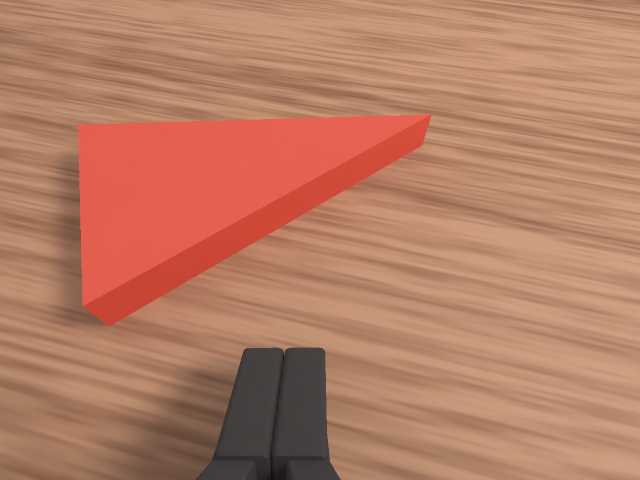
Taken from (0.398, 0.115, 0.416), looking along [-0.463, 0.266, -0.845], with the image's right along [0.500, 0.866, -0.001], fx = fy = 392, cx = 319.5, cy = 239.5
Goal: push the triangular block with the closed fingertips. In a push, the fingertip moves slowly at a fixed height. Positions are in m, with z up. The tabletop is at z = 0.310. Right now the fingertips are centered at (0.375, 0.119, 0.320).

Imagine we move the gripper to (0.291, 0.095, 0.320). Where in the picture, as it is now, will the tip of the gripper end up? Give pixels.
(98, 181)

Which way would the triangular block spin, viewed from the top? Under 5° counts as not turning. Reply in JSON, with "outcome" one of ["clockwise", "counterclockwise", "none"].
{"outcome": "clockwise"}

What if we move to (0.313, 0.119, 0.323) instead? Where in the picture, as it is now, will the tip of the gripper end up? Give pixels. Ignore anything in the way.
(190, 191)

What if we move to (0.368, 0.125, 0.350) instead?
(281, 289)
